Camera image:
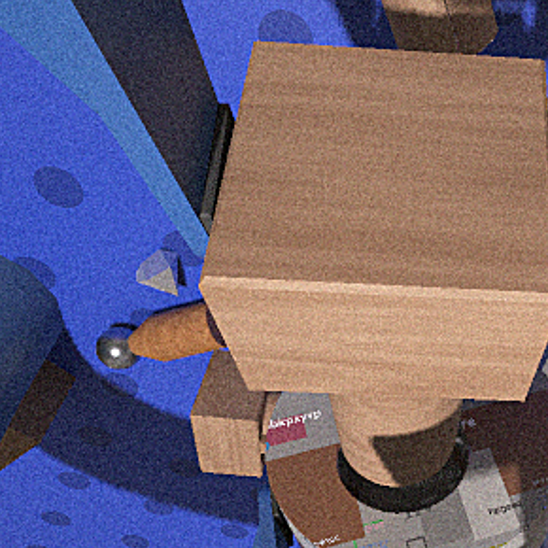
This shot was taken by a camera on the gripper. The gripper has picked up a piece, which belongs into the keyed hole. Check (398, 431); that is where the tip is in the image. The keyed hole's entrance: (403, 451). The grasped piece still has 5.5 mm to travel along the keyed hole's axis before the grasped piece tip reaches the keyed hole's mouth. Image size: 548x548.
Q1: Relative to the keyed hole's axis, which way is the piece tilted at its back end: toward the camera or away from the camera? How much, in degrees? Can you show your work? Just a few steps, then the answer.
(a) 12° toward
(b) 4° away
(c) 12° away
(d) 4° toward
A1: Tip at (398, 431)
50 mm back along its center line: (396, 353)
If it were straight, that would be at (379, 320)
The difference has a component of 32.2 px toward the camera
At about 3.08 px/mm, that's 32.2 / 3.08 = 10.5 mm
Its back end leans asin(10.5 / 50) = 12° that way, so its tip points away from the camera
=> a
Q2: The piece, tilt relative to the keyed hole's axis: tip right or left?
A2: Left
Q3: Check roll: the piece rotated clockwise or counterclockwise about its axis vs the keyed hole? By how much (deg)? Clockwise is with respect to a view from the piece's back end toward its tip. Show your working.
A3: Across its tip, its midline runs from (344, 429) to (451, 433)
Matched to the keyed hole, that would run from (345, 444) to (449, 419)
So it's rolled about 17° clockwise
=> 17° clockwise
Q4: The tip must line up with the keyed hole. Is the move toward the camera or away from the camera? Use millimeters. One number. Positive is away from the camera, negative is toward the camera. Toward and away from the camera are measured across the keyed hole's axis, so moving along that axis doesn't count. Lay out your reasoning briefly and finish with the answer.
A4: Tip at (398, 431), keyed hole at (403, 451)
Gap along the axis ≈ 5.5 mm
Pushed straight in, it lands at (399, 441)
Its miss has a component of 11.1 px away from the camera
Scale that way ≈ 2.73 px/mm
Offset = 11.1 / 2.73 = 4.1 mm
=> -4.1
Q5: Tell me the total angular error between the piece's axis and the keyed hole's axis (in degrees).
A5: 12
